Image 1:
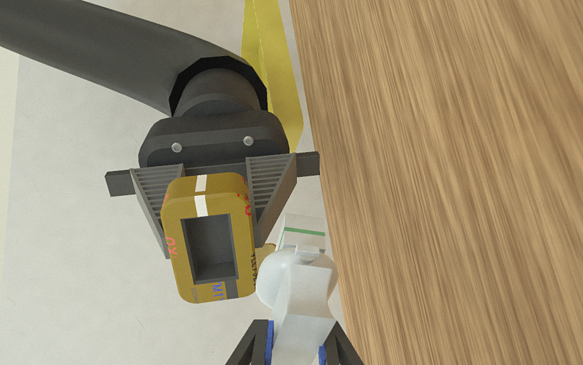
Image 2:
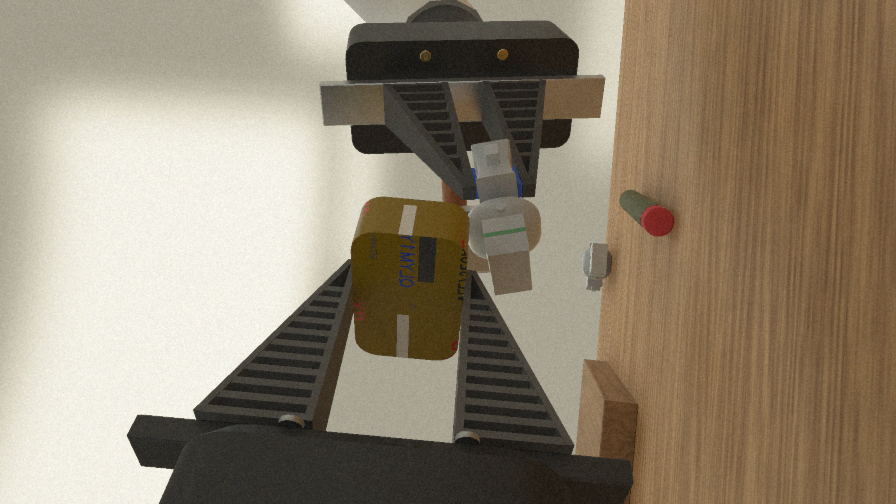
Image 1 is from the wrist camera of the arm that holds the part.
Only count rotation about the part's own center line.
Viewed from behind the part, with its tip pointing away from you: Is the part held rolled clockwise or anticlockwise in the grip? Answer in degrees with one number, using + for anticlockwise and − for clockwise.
-11

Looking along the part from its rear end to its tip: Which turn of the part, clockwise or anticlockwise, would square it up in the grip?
Anticlockwise
